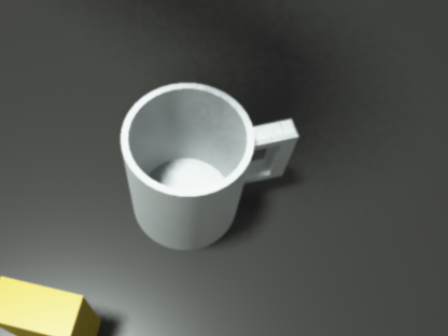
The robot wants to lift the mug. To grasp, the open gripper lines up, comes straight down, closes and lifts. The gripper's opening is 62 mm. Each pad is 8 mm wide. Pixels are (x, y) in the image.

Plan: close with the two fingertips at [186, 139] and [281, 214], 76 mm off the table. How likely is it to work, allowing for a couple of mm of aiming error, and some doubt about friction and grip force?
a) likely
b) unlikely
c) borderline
c
